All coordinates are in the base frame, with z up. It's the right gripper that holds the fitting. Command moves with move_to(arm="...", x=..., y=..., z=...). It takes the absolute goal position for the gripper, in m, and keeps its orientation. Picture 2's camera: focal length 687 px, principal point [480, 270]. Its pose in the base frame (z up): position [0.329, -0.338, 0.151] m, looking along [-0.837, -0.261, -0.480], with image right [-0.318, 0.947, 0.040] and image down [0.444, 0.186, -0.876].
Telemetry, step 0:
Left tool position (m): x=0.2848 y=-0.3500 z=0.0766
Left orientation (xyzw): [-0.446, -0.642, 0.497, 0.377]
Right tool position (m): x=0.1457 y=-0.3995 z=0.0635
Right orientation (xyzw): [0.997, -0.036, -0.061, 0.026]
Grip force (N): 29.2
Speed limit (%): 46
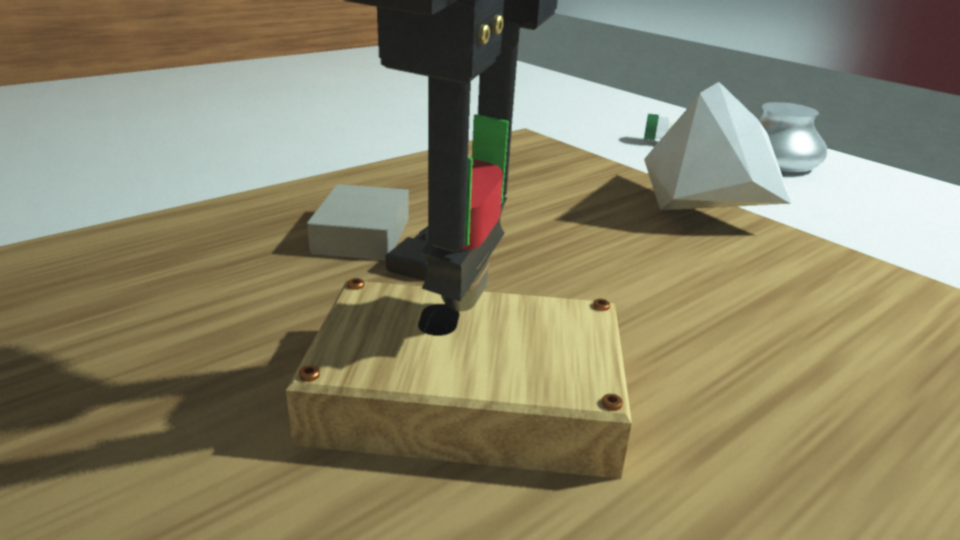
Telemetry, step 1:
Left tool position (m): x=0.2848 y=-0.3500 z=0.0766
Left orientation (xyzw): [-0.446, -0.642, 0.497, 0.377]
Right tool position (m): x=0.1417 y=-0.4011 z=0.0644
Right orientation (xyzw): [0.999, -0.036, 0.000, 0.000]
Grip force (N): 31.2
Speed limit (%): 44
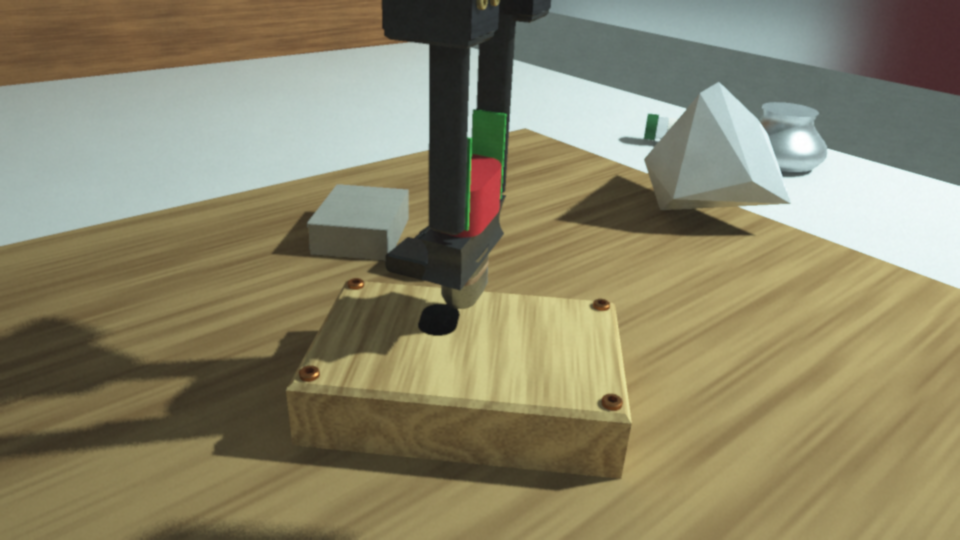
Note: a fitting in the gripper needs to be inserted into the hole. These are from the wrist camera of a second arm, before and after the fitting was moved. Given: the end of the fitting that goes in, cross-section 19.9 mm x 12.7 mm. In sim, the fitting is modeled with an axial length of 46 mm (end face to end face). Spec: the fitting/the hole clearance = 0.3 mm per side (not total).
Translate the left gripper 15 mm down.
move_to(arm="left", x=0.2848, y=-0.3500, z=0.0616)
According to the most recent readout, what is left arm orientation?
[-0.446, -0.642, 0.497, 0.377]
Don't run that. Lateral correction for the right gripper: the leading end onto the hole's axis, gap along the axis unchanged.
move_to(arm="right", x=0.1478, y=-0.4078, z=0.0644)
